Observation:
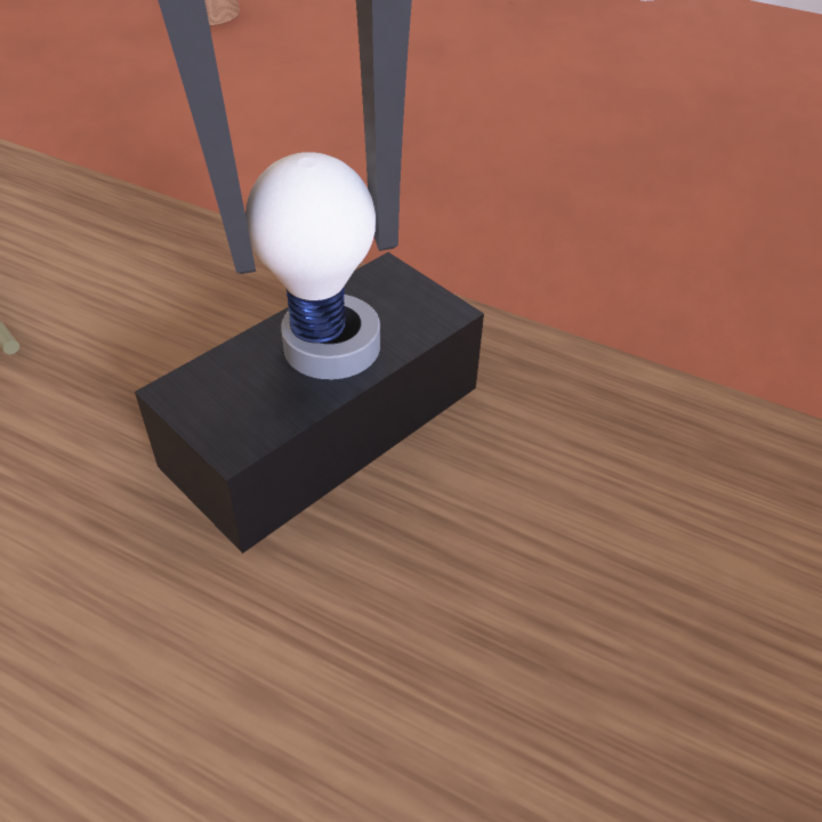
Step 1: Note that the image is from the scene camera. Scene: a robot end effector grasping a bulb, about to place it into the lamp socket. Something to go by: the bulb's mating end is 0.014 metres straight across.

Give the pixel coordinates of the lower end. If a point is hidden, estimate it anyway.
[317, 325]
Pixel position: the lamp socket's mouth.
[330, 323]
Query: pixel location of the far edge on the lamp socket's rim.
[329, 304]
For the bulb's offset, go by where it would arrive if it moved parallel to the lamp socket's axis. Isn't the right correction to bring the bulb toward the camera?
No
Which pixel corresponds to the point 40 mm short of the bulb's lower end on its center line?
[308, 184]
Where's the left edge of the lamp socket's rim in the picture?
[299, 325]
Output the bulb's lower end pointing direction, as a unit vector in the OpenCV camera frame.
[-0.03, 0.68, 0.73]
